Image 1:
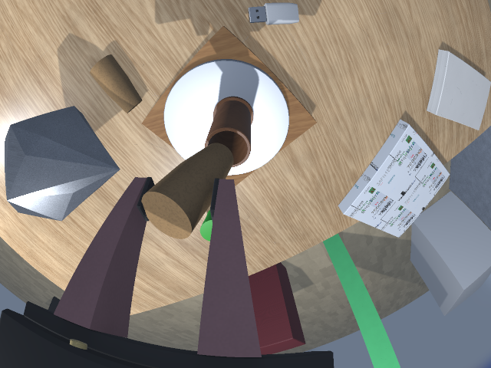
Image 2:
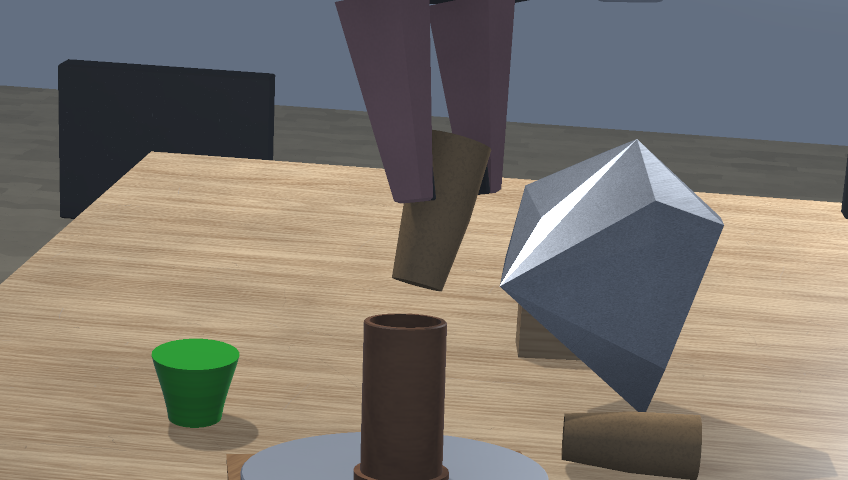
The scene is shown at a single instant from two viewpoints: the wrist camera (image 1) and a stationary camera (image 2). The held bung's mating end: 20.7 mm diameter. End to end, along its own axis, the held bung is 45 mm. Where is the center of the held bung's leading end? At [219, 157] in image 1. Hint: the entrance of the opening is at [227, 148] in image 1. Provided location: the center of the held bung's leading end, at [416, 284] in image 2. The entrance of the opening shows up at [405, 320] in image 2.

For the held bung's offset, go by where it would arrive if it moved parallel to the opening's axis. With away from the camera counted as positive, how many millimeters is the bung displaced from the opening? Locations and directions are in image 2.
2 mm
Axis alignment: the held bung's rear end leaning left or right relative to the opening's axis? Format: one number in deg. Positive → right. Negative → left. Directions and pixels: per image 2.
14
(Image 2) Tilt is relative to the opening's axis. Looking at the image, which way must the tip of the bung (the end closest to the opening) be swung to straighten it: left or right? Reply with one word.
right
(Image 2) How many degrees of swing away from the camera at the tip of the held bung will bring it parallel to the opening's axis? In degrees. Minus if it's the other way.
13
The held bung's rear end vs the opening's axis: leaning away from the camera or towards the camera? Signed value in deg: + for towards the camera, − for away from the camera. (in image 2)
-13
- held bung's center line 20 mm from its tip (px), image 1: [199, 178]
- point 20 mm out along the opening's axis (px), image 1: [224, 170]
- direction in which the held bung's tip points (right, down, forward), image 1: [0.34, -0.55, 0.76]
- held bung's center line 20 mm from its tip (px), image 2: [434, 220]
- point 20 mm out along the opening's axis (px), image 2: [407, 255]
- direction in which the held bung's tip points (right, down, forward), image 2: [-0.26, 0.96, -0.10]
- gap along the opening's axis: 11 mm
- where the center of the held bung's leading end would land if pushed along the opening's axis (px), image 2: [415, 320]
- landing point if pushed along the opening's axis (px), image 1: [221, 146]
